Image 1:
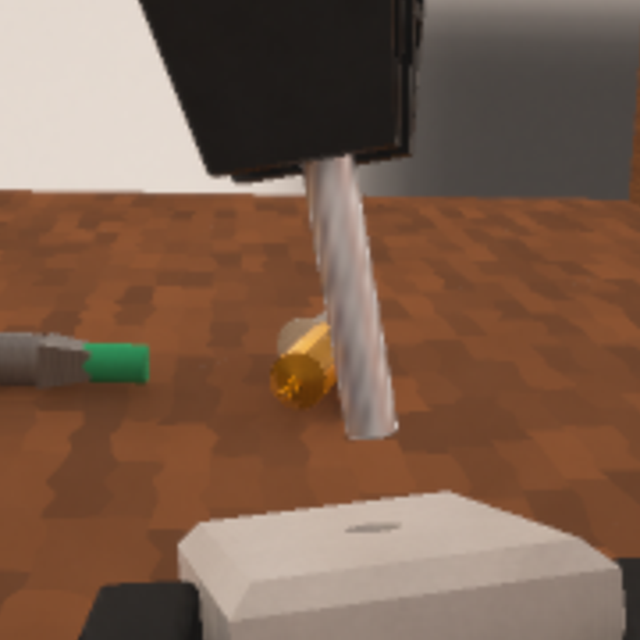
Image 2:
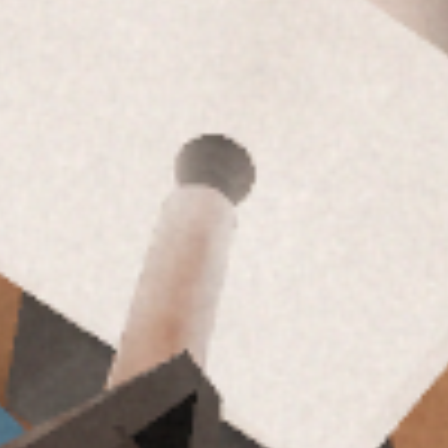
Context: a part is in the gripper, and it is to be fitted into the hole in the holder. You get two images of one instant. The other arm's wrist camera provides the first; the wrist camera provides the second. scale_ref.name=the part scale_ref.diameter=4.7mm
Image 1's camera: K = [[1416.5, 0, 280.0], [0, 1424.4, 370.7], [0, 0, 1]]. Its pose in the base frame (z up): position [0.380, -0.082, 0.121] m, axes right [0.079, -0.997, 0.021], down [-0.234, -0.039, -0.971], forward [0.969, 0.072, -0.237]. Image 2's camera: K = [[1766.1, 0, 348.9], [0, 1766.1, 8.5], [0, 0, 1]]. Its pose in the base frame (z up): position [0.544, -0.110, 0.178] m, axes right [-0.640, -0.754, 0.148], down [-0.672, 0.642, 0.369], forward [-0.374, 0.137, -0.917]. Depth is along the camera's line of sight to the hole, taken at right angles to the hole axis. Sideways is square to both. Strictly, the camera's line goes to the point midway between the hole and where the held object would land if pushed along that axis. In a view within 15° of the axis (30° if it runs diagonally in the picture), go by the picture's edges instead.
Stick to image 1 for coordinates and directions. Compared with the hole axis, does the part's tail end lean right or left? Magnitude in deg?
Left, 4 degrees

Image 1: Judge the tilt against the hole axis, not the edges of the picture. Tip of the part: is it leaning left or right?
Right.

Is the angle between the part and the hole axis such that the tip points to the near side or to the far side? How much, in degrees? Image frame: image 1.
Far side, 6 degrees
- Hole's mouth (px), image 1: (372, 528)
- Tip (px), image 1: (373, 434)
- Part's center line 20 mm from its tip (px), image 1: (335, 211)
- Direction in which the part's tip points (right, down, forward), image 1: [0.17, 0.98, 0.13]
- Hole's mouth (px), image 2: (214, 172)
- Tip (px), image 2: (198, 216)
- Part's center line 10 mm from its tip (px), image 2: (172, 315)
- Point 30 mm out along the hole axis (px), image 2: (116, 429)
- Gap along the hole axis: 8 mm
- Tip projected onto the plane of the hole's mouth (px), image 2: (220, 160)
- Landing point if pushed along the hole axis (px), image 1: (382, 526)
